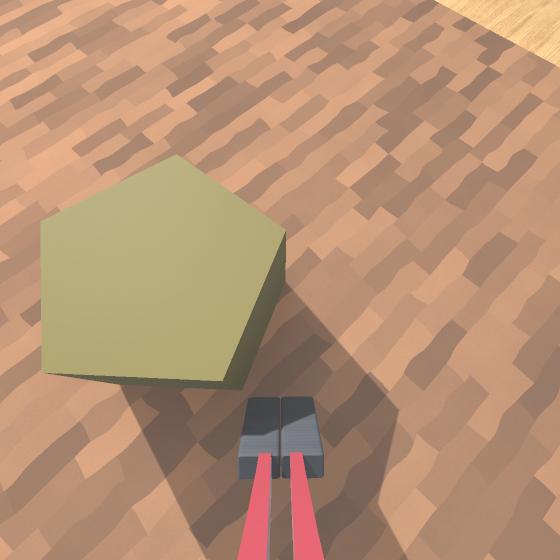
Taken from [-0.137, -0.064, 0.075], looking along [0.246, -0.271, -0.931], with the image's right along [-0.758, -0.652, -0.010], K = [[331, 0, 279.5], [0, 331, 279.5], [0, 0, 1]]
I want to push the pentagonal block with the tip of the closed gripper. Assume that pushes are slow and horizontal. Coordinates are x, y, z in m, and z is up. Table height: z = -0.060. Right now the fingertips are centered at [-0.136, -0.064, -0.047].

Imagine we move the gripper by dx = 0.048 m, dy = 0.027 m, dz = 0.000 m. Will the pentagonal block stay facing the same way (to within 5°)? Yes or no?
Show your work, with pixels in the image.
The push goes from [280, 406] to [131, 373].
In the image, it goes mostly left.
The center of mass is at [176, 287]. Projected to the push's height, it's at [184, 295].
The push's line passes below the center of mass.
Pushing left, below the center of mass, turns it clockwise.
Answer: No
